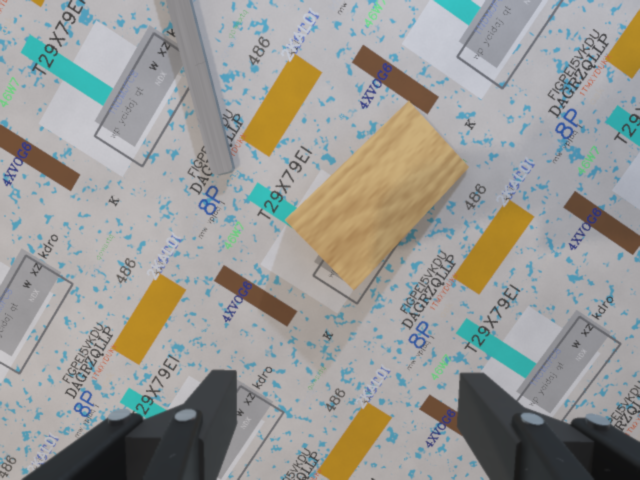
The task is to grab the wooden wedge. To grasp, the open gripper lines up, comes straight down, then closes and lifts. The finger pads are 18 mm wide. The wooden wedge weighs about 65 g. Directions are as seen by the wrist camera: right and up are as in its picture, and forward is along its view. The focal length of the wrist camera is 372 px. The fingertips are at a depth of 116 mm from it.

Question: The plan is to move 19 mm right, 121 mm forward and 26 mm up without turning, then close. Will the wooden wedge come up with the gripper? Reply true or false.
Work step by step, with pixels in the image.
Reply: Open fingertips: (309, 275) and (417, 277)
Their height above the table: 12 mm
Way in: clear.
The fingers overlap it by 20 mm from their tips.
They meet a corner or a slope.
That's too steep for friction to hold.
Answer: false

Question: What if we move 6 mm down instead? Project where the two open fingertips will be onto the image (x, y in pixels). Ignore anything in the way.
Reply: (237, 417) and (459, 419)

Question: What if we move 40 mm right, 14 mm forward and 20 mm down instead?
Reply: (359, 439) and (557, 441)
